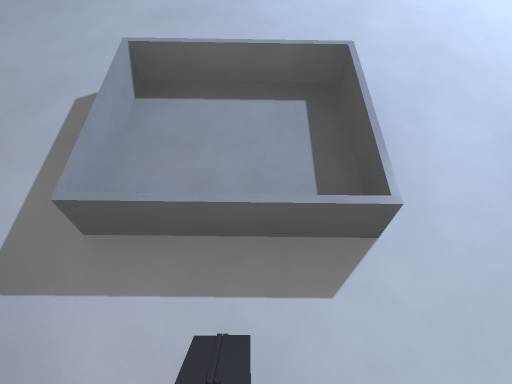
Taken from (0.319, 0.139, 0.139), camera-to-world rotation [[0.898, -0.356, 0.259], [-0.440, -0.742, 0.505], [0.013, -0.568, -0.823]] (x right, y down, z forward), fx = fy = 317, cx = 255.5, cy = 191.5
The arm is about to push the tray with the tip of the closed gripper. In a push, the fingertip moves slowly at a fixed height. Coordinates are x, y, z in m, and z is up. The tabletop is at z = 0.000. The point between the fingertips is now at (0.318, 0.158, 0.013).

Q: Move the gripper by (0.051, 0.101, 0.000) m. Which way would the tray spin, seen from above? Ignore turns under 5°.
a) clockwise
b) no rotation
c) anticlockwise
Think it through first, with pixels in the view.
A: The push goes from (222, 353) to (237, 128).
In the view, it goes mostly up.
The center of mass is at (235, 133). Projected to the push's height, it's at (235, 128).
The push's line passes through the center of mass.
Pushing up, through the center of mass, slides it with almost no turn.
Answer: b
